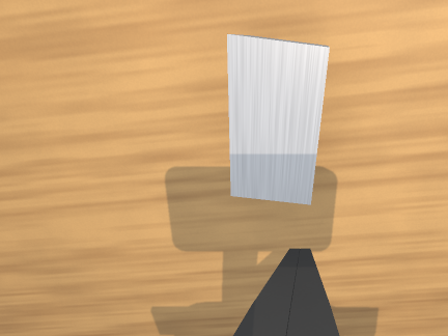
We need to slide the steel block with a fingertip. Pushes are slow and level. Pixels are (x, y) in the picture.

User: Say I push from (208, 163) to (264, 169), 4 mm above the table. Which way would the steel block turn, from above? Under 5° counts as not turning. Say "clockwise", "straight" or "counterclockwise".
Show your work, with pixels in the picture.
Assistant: In the picture, it goes mostly right.
The center of mass is at (280, 120). Projected to the push's height, it's at (283, 113).
The push's line passes below the center of mass.
Pushing right, below the center of mass, turns it counterclockwise.
Answer: counterclockwise
